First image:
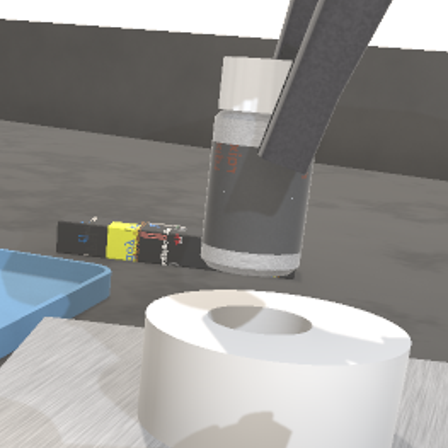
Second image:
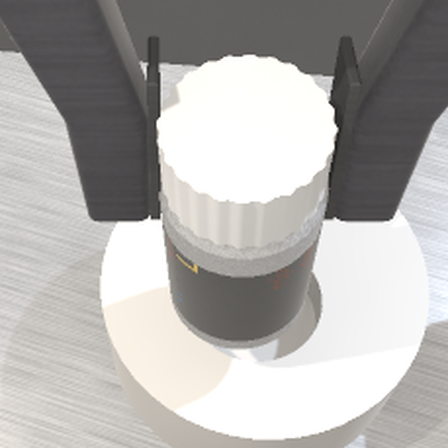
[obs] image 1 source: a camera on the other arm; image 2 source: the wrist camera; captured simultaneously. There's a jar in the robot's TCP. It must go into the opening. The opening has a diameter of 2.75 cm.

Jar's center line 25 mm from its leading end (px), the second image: (241, 223)
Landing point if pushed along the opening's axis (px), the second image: (234, 317)
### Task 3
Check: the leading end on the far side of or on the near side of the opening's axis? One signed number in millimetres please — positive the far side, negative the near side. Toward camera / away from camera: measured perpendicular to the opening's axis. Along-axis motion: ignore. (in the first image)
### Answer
3.8
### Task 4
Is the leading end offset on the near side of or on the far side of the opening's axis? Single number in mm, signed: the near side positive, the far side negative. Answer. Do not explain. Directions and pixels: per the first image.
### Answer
-3.8
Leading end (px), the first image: (248, 267)
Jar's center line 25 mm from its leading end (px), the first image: (260, 169)
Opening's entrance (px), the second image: (255, 299)
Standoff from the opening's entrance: 12.4 mm
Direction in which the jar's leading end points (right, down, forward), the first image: [-0.08, 0.94, 0.33]
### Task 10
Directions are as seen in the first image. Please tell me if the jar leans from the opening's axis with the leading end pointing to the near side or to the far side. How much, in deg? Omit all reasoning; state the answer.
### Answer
2 degrees to the near side
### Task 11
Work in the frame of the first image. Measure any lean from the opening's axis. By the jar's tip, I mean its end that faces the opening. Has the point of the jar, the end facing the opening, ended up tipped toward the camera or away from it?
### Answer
Toward the camera
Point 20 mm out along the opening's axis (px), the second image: (263, 253)
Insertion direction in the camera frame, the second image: [0.02, 0.37, 0.93]
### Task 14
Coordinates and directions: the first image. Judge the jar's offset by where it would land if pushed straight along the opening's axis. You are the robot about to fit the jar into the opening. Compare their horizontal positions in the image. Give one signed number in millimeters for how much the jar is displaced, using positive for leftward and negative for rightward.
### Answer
+4.5 mm
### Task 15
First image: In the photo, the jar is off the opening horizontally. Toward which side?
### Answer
The left side
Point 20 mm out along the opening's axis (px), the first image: (269, 243)
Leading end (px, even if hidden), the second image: (237, 290)
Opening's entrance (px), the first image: (259, 319)
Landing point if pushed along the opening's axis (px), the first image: (242, 313)
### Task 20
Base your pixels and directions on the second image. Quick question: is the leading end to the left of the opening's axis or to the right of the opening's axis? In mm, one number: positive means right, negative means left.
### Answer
-3.7
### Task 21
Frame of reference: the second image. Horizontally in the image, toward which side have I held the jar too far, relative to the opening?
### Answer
The left.
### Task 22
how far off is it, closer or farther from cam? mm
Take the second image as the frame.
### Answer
closer, 4.7 mm
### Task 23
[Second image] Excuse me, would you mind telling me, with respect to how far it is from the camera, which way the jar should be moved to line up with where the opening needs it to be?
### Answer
Farther from the camera
